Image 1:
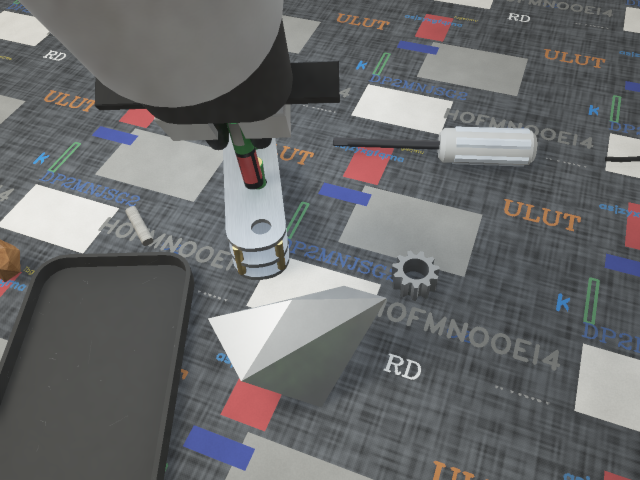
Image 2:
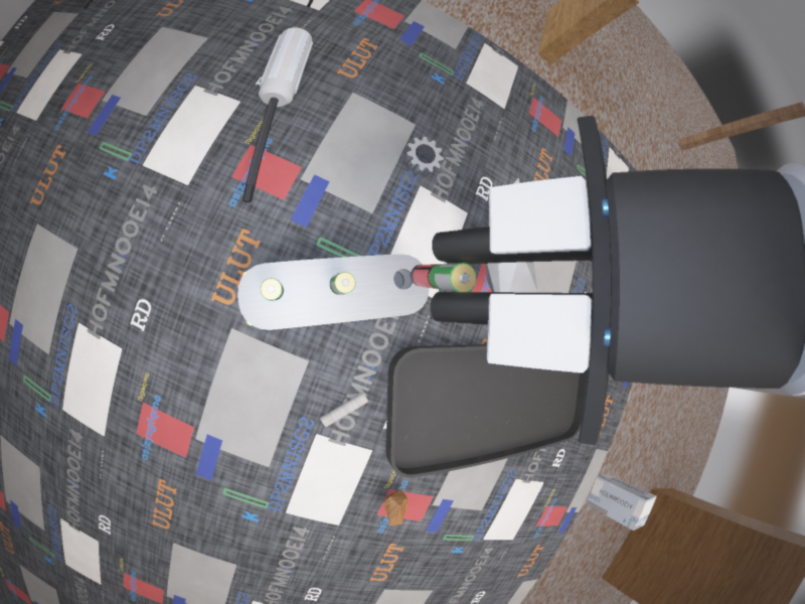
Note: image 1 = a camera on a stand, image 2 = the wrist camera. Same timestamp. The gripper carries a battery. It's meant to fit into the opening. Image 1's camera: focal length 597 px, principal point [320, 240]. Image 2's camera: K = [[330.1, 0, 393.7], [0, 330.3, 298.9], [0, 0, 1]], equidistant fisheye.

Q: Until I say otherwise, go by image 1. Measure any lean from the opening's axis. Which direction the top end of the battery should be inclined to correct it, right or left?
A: It should be inclined to the right.
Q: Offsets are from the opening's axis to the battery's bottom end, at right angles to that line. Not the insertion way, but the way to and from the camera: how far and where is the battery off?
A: 3 mm too far from the camera
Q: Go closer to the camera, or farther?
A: Closer.
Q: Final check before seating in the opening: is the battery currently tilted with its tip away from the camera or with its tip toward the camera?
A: It is tilted with its tip 3° toward the camera.
